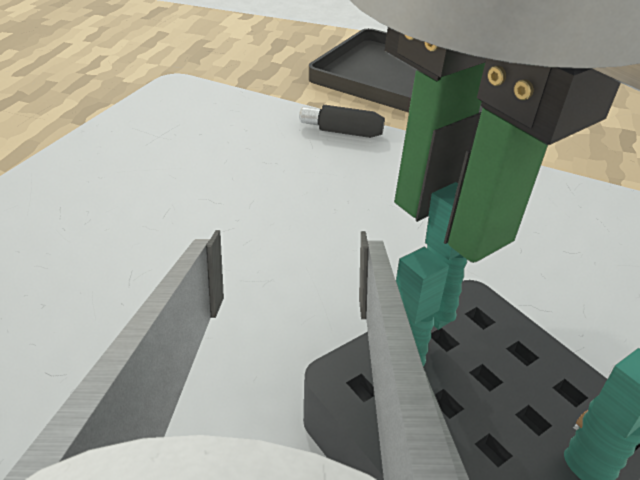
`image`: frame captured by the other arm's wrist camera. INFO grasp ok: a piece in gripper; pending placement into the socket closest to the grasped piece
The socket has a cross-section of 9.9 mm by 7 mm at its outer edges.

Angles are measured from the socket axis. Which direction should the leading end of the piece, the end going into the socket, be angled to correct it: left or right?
left
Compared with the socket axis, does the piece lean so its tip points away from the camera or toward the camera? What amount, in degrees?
1° toward
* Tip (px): (435, 319)
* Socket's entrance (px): (443, 339)
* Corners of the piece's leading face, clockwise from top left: (421, 316), (432, 309), (448, 323), (438, 329)
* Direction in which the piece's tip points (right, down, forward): [-0.01, 0.78, 0.62]
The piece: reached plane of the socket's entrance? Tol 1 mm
No
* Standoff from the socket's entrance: 9.2 mm
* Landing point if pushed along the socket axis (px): (431, 336)
